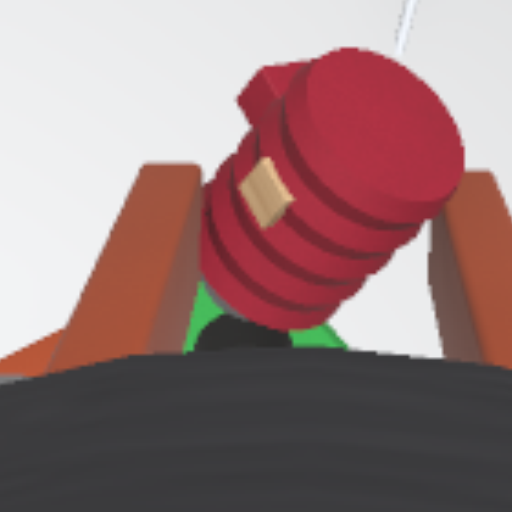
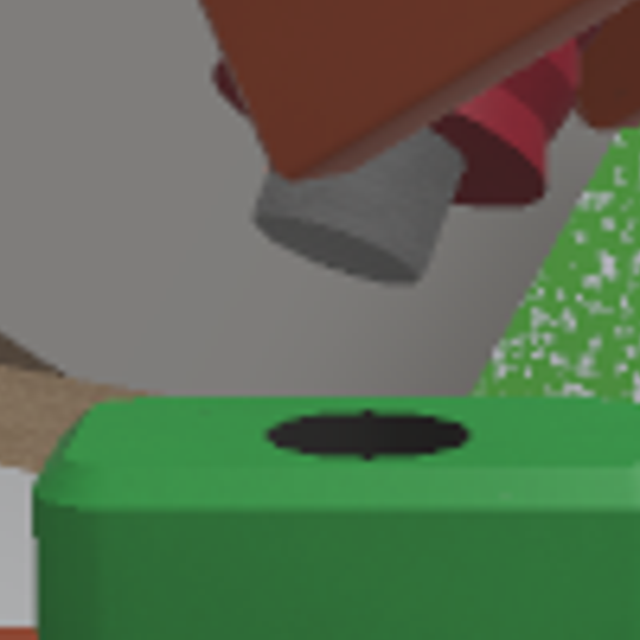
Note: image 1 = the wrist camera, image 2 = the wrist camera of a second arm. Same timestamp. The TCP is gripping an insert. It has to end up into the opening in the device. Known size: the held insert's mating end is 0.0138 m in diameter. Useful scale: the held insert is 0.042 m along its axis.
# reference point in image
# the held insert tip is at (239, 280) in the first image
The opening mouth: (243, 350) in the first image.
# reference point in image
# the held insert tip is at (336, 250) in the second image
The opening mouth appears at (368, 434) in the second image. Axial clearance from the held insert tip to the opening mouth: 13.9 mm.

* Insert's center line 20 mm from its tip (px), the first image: (304, 210)
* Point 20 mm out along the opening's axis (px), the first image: (240, 268)
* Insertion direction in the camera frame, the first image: [0.00, 0.77, 0.63]
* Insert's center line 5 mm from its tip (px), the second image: (358, 189)
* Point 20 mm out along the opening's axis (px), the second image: (368, 171)
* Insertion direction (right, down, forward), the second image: [0.00, 0.98, 0.21]
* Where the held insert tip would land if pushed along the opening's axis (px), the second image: (336, 430)
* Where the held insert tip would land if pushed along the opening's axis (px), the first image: (241, 336)
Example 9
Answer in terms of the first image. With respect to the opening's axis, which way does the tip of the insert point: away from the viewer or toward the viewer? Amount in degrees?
6° away
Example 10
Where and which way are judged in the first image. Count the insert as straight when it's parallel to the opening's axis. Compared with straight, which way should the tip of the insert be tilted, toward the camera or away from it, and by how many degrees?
Toward the camera, 6°
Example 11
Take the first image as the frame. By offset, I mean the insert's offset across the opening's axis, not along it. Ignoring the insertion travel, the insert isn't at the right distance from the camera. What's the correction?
Bring it closer to the camera.
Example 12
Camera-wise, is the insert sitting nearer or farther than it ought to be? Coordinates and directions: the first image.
farther
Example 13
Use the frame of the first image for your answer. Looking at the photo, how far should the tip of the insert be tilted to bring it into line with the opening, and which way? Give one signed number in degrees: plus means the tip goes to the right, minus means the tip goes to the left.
29°
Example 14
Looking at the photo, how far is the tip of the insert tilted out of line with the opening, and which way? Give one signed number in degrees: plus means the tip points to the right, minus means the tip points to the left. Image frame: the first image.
-29°
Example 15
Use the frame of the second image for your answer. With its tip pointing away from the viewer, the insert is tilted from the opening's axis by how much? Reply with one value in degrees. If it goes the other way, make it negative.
-23
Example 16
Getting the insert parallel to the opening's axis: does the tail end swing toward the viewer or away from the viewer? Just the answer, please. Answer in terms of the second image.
Toward
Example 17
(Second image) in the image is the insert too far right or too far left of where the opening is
too far left
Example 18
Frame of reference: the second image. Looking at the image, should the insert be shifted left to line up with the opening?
No
